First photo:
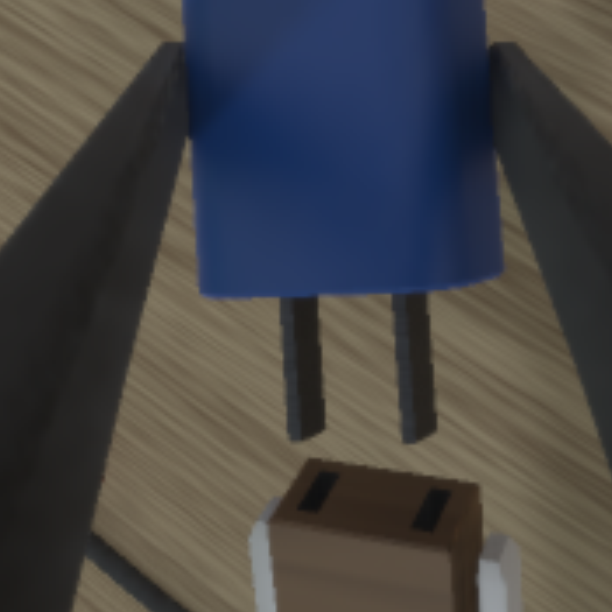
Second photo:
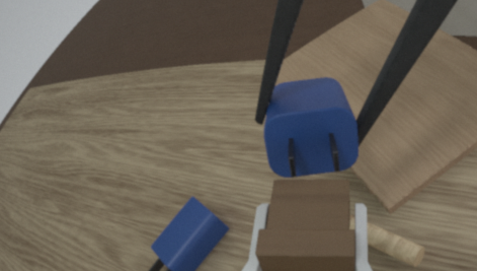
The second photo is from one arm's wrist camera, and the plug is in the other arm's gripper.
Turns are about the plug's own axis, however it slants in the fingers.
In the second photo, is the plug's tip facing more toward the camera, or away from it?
Toward
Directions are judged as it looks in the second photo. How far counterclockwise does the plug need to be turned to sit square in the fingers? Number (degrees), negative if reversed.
-25.2
